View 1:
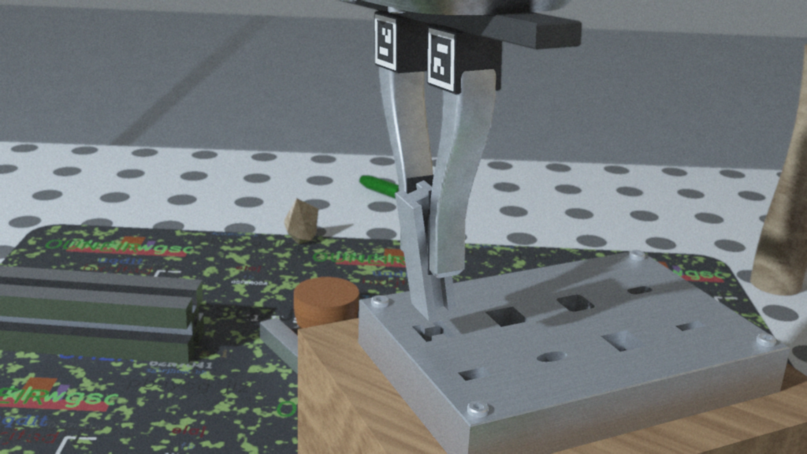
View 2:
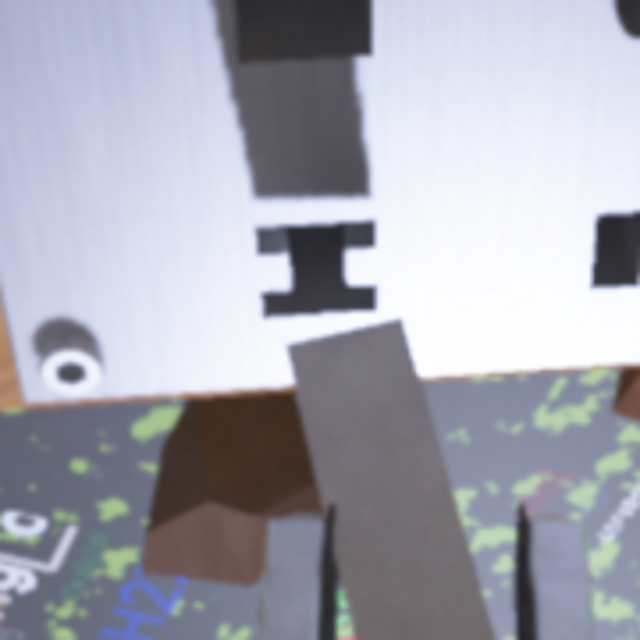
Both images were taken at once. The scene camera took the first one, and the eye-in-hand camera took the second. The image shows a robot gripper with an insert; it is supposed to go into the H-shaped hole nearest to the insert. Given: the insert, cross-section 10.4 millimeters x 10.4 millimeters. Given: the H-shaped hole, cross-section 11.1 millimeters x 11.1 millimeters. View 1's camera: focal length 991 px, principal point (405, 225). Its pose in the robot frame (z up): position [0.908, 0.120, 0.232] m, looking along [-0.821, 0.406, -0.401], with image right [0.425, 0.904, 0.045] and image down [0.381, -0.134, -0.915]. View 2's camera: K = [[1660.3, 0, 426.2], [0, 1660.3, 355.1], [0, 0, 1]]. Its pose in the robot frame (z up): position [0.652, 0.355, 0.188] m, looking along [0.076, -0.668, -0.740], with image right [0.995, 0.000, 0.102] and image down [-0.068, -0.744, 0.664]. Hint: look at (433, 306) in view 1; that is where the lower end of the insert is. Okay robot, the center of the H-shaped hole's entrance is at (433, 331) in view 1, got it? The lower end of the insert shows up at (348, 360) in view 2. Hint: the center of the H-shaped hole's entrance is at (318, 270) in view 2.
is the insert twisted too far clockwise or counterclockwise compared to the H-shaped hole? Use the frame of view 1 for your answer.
counterclockwise

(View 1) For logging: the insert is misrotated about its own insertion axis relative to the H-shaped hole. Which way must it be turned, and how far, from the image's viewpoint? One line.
clockwise 6 degrees

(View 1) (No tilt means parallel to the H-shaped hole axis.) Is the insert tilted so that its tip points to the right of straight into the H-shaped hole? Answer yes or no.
yes

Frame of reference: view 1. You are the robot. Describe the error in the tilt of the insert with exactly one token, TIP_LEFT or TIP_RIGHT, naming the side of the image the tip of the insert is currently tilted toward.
TIP_RIGHT

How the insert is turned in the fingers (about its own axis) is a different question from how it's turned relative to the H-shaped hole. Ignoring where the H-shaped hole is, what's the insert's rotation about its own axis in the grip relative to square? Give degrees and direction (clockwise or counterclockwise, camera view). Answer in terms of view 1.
3° counterclockwise

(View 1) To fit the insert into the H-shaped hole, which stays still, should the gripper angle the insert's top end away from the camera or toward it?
Angle the top end 14 degrees away from the camera.

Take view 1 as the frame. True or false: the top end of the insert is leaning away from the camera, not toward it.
False

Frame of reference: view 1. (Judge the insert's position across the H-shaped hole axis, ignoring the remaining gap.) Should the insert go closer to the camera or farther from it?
Farther
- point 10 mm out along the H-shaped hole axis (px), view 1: (435, 304)
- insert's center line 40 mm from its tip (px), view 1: (420, 207)
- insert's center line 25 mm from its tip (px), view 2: (415, 612)
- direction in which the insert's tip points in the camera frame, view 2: [-0.24, -0.81, 0.54]
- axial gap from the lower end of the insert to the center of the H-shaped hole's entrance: 10.8 mm
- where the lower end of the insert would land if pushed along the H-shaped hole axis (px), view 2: (341, 283)
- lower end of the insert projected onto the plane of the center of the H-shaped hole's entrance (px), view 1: (431, 334)
